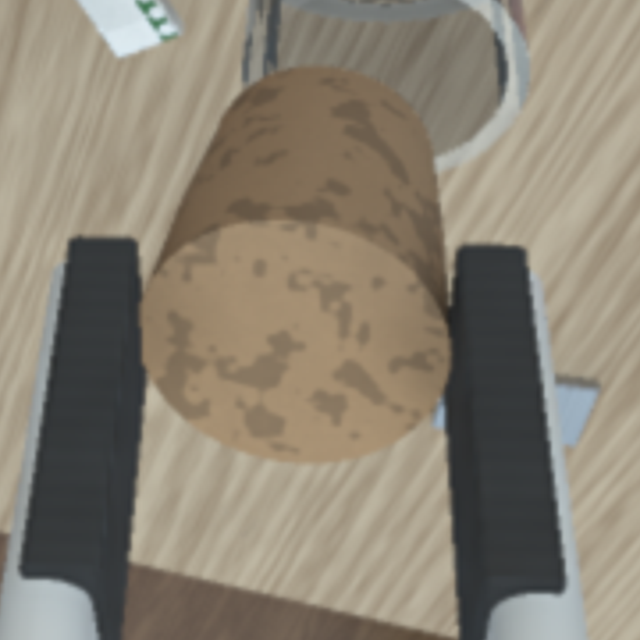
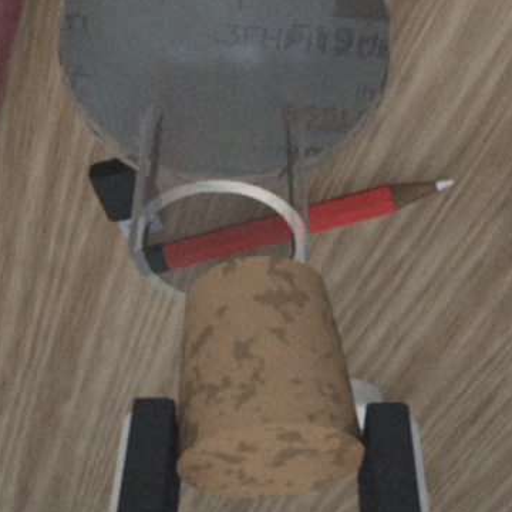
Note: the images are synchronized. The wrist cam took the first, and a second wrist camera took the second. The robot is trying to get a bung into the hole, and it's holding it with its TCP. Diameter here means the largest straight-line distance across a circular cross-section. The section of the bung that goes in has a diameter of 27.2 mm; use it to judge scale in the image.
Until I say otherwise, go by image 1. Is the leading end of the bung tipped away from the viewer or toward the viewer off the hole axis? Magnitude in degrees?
Away, 10 degrees
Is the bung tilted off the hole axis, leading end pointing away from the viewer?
Yes
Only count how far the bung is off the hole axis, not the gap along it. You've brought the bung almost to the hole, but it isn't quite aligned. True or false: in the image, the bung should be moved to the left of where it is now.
False
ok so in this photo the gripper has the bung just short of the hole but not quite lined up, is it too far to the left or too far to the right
too far to the left
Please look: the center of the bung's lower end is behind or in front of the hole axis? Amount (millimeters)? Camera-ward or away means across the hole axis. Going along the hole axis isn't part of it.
Behind, 1 mm
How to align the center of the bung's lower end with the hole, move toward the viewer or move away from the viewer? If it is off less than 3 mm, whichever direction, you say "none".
none
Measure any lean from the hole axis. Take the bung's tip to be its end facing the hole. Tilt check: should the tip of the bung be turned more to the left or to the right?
left
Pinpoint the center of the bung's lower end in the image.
(323, 160)
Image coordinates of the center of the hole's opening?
(384, 77)
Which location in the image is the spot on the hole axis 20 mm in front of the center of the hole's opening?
(385, 203)
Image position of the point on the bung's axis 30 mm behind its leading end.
(292, 346)
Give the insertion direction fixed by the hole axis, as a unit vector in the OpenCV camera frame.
[0.06, -0.62, 0.78]
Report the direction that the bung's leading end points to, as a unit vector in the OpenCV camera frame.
[0.13, -0.48, 0.87]
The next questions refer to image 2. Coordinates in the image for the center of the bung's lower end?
(256, 296)
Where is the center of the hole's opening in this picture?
(218, 248)
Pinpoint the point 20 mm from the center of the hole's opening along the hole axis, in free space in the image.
(216, 334)
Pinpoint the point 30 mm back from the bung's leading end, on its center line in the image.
(271, 462)
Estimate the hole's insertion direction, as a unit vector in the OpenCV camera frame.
[0.01, -0.72, 0.69]
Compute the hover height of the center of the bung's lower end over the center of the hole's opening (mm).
13 mm
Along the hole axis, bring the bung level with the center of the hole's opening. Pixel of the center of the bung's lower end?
(255, 243)
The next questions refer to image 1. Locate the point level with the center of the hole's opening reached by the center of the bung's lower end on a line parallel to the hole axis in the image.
(326, 83)
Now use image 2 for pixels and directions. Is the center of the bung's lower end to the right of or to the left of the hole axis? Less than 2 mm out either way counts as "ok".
Right
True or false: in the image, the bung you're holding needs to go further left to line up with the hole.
True
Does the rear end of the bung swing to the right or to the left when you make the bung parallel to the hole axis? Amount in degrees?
Left, 4 degrees
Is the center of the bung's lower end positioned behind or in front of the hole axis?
In front
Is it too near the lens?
Yes
